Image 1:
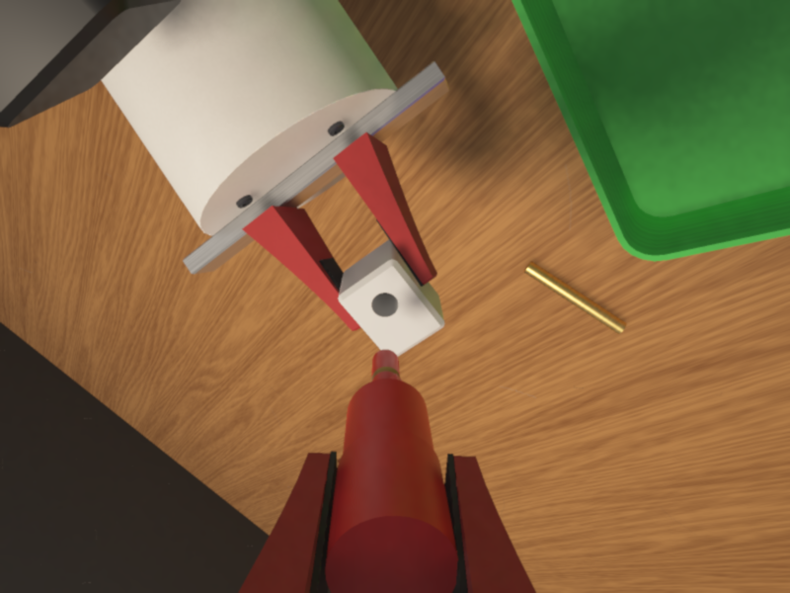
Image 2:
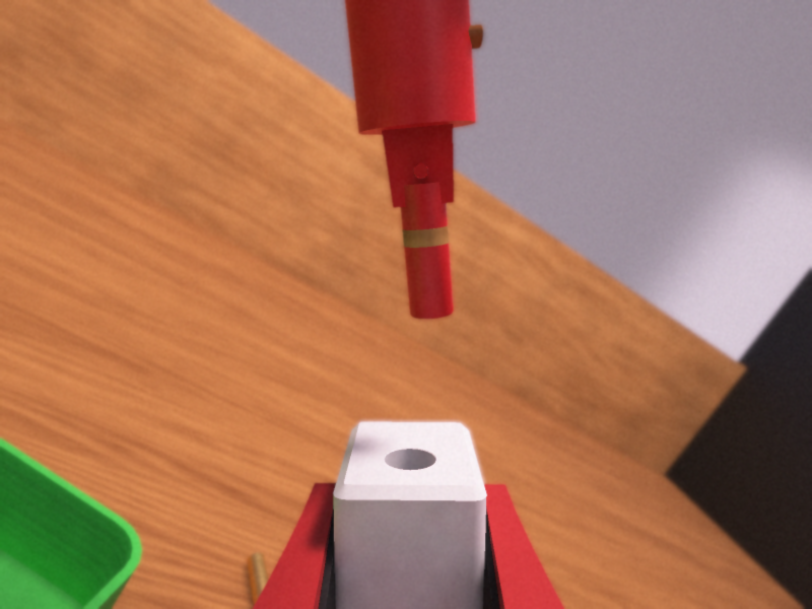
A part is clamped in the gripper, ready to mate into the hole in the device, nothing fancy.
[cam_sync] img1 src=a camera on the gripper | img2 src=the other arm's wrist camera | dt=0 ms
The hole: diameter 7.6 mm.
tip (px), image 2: (431, 313)
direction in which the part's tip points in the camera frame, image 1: [-0.03, -0.30, 0.95]
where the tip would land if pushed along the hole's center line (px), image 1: (386, 322)
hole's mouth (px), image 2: (410, 458)
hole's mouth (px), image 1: (385, 305)
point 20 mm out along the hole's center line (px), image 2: (410, 326)
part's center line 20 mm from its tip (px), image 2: (421, 178)
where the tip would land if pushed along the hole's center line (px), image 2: (430, 446)
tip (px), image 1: (385, 360)
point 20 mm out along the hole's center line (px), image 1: (384, 339)

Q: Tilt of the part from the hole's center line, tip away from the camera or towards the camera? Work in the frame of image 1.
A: away

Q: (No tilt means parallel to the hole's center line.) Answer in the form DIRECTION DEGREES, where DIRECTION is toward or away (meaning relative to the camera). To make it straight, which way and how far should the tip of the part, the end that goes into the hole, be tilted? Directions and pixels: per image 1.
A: toward 7

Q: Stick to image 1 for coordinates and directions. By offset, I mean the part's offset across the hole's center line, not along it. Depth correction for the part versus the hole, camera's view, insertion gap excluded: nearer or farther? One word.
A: nearer

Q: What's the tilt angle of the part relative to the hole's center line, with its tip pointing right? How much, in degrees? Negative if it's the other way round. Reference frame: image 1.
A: -1

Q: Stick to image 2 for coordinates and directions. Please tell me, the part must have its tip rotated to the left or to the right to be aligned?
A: To the left.
